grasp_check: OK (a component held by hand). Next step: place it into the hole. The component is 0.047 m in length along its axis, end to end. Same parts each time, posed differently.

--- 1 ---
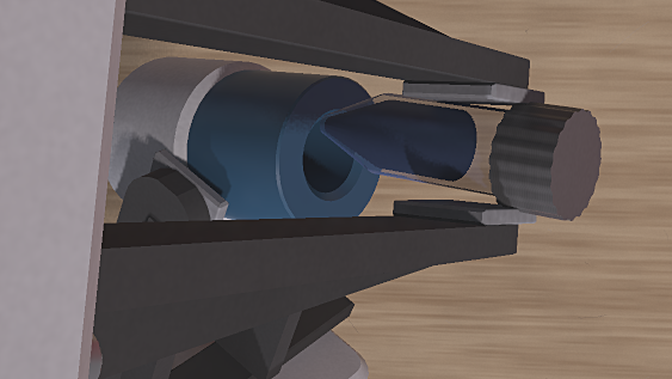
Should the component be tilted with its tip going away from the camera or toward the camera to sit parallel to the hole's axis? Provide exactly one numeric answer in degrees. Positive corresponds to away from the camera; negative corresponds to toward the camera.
1
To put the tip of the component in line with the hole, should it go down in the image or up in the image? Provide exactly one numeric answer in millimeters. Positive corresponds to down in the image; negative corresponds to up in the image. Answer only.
5
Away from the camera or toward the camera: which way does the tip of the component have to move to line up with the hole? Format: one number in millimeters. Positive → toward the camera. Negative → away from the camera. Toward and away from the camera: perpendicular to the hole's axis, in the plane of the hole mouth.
-13
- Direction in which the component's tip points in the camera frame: [-0.89, -0.11, 0.44]
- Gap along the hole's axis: 8 mm

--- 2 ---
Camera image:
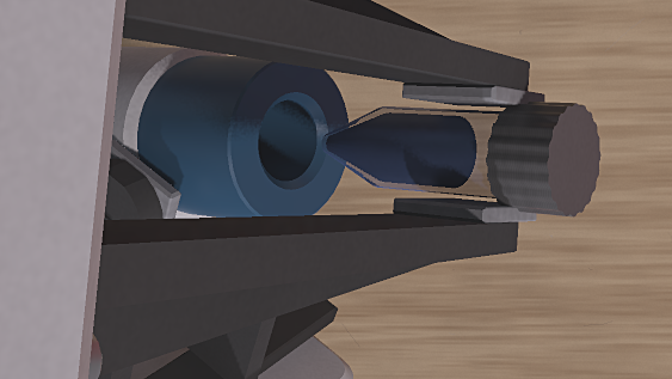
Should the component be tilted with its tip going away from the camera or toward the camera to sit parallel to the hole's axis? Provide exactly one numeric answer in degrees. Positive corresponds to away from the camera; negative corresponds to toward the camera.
0
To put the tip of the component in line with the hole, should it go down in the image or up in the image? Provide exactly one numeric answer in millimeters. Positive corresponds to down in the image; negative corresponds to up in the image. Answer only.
0
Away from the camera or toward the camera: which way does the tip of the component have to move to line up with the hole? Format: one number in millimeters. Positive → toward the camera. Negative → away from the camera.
0
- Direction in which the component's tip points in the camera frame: [-0.88, -0.03, 0.47]
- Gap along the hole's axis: 8 mm

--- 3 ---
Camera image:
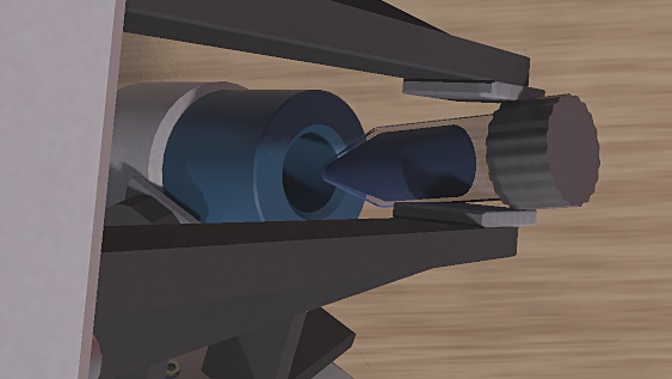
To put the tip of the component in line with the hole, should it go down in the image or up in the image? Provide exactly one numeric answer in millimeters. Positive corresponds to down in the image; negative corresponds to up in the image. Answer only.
0
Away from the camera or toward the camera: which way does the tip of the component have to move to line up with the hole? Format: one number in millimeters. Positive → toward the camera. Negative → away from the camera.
-4
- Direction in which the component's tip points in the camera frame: [-0.88, 0.11, 0.46]
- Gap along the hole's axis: 6 mm
